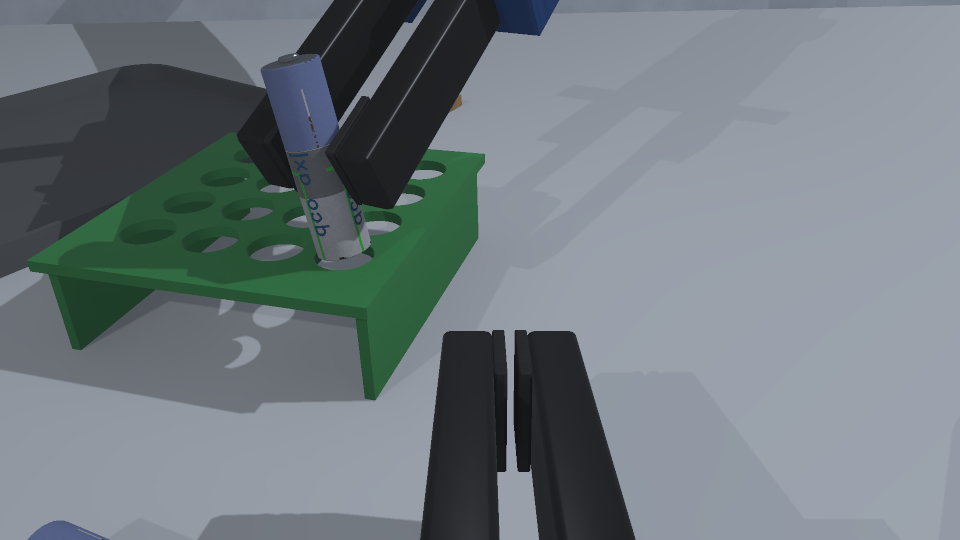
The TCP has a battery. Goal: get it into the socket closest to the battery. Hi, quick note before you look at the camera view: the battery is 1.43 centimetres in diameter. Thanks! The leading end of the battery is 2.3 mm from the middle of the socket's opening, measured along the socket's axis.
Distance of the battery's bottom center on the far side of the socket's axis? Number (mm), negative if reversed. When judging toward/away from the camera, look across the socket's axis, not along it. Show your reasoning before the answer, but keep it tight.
Bottom at [344, 249], socket at [344, 255]
Gap along the axis ≈ 2.3 mm
Pushed straight in, it lands at [345, 257]
Its miss has a component of 2.4 px to the near side
Scale that way ≈ 1.76 px/mm
Offset = 2.4 / 1.76 = 1.4 mm
Final answer: -1.4
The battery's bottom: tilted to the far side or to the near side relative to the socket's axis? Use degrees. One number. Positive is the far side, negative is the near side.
-6
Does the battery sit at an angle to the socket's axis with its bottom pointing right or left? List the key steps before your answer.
Bottom at [344, 249]
50 mm back along its center line: [289, 61]
If it were straight, that would be at [322, 60]
The difference has a component of 33.4 px left
At about 4.31 px/mm, that's 33.4 / 4.31 = 7.7 mm
Its back end leans asin(7.7 / 50) = 9° that way, so its bottom points right
Final answer: right
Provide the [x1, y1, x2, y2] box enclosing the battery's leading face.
[318, 238, 371, 262]
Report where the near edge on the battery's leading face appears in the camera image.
[345, 259]
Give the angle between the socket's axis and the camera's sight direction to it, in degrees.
62
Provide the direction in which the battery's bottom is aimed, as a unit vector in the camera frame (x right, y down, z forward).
[0.20, 0.89, 0.41]
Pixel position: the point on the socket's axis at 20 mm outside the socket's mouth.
[336, 186]
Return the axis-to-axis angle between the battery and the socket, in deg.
11
